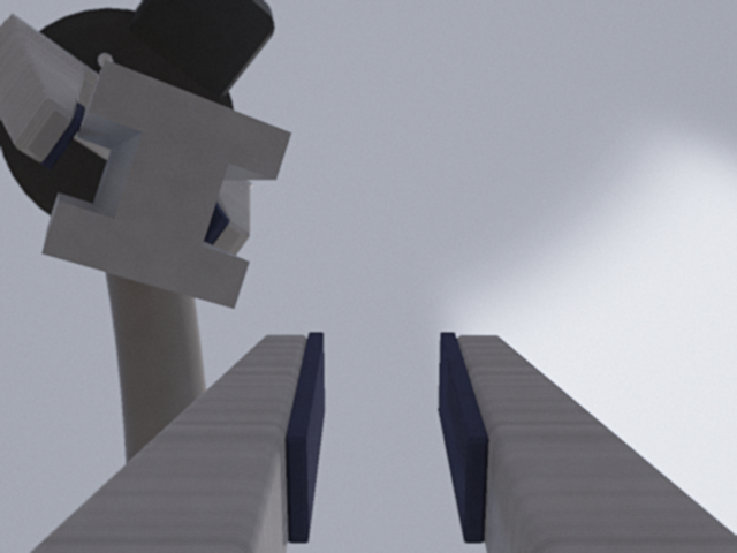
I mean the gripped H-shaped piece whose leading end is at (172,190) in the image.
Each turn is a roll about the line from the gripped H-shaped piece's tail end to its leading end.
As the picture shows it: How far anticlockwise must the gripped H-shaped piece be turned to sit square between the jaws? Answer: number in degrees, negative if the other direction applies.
-15.2

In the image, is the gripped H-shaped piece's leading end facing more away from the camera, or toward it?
Toward

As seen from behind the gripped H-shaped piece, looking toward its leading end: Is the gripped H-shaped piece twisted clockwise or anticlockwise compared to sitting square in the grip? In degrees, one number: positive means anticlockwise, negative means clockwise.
-15.2

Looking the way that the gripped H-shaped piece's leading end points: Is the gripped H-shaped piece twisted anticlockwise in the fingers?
No

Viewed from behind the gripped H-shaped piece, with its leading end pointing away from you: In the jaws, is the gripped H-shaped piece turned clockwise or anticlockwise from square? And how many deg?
Clockwise, 15.2 deg
